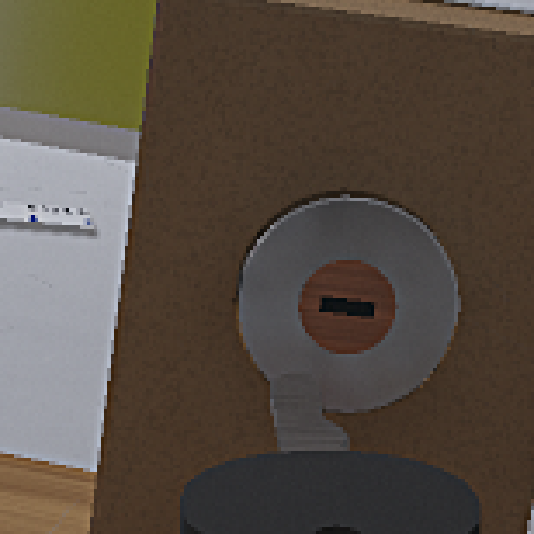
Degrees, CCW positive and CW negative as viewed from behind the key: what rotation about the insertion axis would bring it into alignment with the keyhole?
-8°
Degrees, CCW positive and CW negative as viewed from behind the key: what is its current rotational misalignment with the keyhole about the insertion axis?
8°
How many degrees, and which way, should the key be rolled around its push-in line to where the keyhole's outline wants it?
8° clockwise.
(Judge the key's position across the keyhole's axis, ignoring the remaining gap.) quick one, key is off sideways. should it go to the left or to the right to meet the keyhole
to the right
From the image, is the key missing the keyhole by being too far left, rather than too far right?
Yes
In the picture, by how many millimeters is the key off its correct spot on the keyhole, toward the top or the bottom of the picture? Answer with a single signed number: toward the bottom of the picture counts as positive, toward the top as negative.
-2 mm
